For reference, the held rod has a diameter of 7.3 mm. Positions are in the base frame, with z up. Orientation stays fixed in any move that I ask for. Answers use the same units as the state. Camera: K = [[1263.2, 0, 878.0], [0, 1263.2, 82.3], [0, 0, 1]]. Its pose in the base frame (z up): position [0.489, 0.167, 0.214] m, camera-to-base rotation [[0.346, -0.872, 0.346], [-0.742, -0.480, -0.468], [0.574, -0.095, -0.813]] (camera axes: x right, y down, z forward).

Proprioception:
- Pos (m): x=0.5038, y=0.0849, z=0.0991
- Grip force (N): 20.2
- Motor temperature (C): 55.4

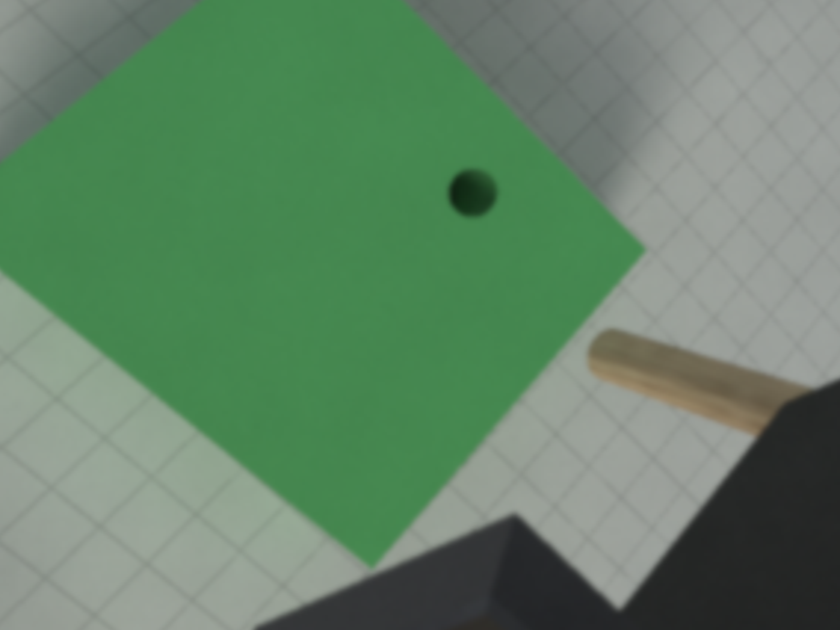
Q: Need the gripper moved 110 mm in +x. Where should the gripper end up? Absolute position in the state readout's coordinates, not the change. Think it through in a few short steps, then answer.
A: Now at x=0.5038, y=0.0849, z=0.0991
Move by x=0.1100, y=0.0000, z=0.0000
x: 0.5038 + 0.1100 = 0.6138
y: 0.0849 + 0.0000 = 0.0849
z: 0.0991 + 0.0000 = 0.0991
So: x=0.6138, y=0.0849, z=0.0991

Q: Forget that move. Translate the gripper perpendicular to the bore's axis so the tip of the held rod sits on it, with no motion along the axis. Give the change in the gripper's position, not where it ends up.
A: x=0.0151, y=0.0221, z=0.0000
